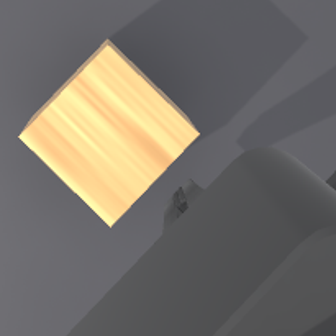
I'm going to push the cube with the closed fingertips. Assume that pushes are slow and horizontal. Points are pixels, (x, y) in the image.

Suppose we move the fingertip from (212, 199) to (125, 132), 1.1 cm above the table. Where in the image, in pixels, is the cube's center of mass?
(109, 125)

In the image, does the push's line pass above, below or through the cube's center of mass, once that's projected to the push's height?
Through it

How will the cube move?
It slides along with almost no turn.
